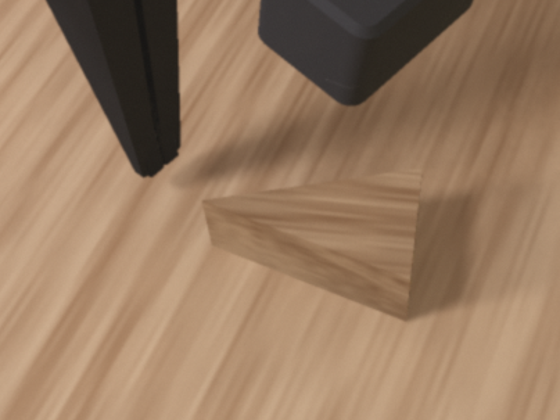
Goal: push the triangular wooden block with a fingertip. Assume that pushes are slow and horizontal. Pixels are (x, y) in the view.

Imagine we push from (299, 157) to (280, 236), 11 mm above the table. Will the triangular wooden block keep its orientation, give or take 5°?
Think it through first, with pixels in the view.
In the view, it goes mostly down.
The center of mass is at (344, 237).
The push's line passes left of the center of mass.
Pushing down, left of the center of mass, turns it counterclockwise.
Answer: No.
